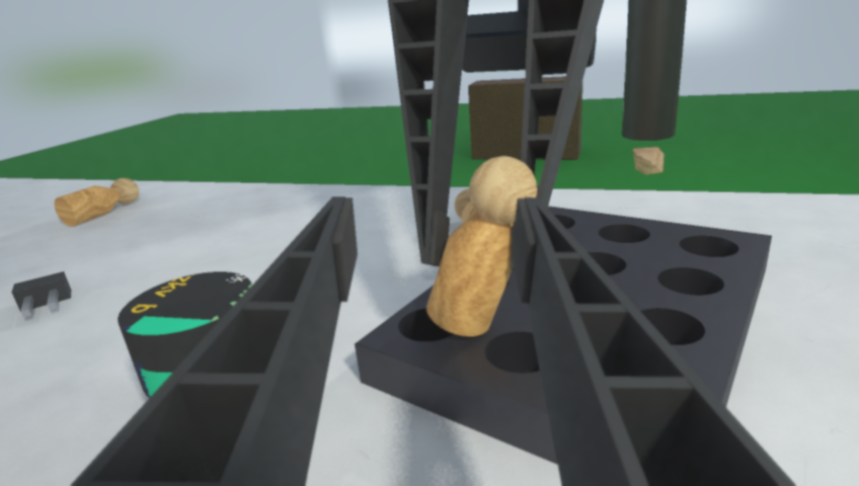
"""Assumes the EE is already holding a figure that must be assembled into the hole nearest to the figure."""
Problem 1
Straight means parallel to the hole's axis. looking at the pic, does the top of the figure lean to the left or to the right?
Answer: right
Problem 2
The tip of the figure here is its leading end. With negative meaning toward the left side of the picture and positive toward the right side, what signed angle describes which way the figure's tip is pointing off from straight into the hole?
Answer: -20°
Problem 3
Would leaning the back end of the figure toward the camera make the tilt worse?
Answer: Yes
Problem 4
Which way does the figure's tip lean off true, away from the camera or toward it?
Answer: Away
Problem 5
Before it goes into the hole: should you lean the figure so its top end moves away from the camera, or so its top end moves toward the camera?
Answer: away
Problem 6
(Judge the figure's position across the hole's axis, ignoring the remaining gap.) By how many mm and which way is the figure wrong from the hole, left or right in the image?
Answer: 11.5 mm right
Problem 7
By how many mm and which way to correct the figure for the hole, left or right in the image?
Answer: 11.5 mm left
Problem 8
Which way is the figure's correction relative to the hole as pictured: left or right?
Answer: Left
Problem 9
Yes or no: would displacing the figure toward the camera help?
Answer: No
